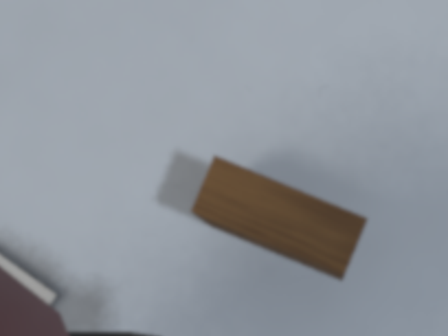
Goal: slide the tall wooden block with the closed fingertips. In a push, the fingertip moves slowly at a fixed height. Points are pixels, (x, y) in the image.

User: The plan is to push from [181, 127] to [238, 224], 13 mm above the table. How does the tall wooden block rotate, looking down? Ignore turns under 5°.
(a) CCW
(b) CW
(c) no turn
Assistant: a
